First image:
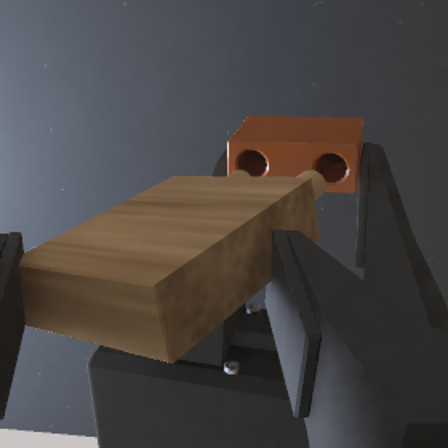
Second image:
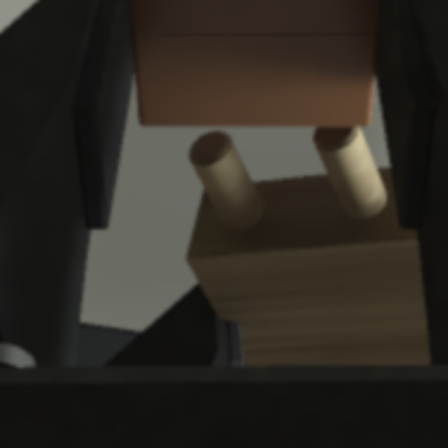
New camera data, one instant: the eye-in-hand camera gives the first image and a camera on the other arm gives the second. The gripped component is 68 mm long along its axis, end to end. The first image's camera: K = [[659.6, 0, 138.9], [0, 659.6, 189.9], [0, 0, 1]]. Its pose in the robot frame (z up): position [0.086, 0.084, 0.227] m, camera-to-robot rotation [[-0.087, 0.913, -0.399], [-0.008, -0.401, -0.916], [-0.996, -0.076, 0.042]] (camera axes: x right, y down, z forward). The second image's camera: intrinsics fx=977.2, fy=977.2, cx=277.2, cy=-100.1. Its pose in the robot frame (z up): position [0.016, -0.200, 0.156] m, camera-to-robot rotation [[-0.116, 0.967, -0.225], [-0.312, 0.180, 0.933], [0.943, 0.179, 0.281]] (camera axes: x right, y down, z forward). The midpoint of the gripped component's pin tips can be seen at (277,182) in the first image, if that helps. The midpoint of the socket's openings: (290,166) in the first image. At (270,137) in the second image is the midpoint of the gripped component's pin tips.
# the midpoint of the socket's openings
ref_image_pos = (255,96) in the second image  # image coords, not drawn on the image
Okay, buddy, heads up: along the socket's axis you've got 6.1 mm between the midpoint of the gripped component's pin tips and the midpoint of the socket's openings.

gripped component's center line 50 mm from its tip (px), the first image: (146,266)
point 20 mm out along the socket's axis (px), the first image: (276,195)
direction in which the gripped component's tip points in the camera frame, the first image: [0.64, -0.33, 0.69]
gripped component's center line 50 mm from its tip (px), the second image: (365,341)
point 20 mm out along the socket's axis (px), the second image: (254,192)
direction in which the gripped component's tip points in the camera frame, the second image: [-0.32, -0.81, -0.50]
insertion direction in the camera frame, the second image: [0.02, -0.85, -0.53]
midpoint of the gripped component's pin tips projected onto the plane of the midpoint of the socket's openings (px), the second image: (270,106)
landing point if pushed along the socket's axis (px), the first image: (281,174)

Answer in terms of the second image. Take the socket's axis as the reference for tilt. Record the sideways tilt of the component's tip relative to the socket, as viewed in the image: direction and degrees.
Left, 19°

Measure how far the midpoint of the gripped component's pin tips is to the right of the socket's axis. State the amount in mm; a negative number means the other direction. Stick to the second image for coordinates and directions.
2

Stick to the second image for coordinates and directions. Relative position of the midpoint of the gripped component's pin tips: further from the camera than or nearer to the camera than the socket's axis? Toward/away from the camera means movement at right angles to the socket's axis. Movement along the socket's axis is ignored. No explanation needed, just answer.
nearer

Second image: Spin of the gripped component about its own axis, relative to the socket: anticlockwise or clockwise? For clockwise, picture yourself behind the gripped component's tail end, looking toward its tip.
anticlockwise

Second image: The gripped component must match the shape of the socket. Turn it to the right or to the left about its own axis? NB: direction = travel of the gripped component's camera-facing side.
right

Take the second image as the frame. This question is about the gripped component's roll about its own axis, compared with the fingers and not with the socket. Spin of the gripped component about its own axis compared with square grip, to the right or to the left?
left
